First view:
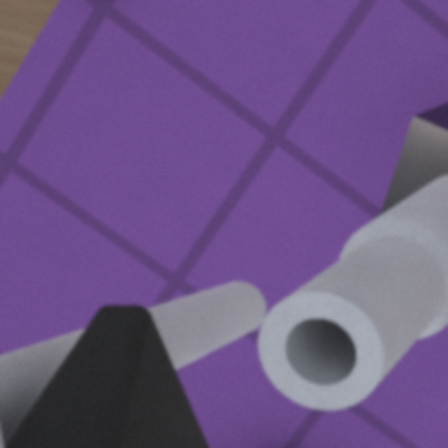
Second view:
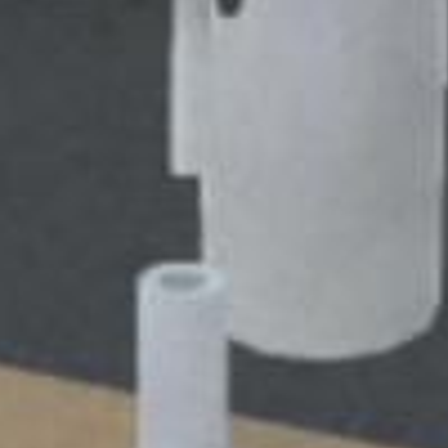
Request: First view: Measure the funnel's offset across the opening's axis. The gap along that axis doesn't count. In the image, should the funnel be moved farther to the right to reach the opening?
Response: Yes
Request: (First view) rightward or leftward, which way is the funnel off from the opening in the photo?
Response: leftward
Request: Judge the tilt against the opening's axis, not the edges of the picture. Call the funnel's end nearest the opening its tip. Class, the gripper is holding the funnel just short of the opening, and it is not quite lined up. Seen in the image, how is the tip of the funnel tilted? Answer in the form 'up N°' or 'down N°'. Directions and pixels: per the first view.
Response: down 5°
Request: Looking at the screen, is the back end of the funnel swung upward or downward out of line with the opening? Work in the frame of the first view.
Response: upward
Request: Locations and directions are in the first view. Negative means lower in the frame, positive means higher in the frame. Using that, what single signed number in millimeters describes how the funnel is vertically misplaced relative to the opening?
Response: +9.8 mm
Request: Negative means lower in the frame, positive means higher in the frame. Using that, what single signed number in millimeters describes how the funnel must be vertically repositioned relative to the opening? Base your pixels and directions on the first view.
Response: -9.8 mm
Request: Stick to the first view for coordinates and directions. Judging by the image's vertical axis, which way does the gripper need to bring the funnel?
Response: Down
